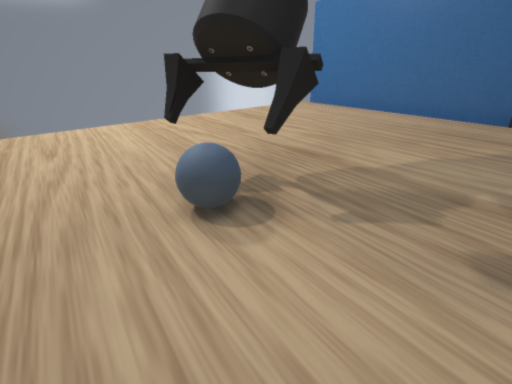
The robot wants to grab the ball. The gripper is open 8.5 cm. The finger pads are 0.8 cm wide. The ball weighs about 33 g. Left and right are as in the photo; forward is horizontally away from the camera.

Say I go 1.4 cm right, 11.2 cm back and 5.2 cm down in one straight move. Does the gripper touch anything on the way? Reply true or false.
true
